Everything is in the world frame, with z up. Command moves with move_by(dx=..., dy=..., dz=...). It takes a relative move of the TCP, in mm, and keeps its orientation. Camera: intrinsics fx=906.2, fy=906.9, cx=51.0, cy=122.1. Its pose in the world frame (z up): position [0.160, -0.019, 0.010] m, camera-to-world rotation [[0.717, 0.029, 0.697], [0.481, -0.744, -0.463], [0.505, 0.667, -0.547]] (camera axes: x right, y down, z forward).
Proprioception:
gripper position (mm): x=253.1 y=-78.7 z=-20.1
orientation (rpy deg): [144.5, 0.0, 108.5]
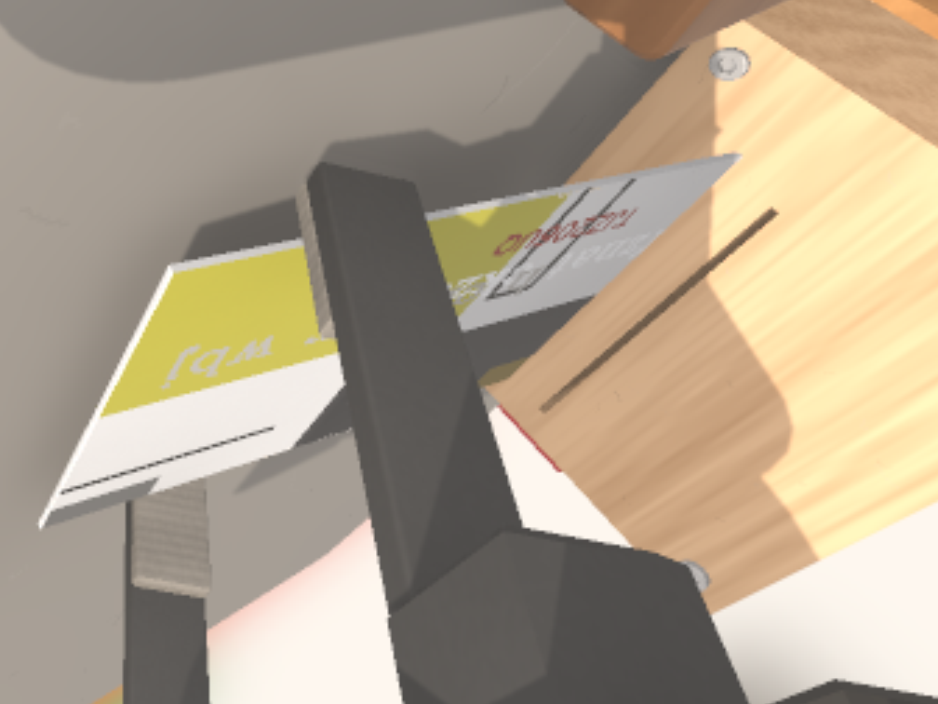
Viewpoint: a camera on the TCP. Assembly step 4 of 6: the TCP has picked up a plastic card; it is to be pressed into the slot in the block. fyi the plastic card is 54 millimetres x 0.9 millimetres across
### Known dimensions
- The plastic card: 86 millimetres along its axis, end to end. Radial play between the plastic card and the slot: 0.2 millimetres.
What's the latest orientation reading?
[144.5, 0.0, 108.5]
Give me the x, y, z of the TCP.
x=253.1 y=-78.7 z=-20.1
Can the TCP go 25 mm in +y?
move_by(dx=0.0, dy=25.0, dz=0.0)
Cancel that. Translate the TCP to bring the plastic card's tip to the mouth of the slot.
move_by(dx=12.9, dy=-4.6, dz=6.4)
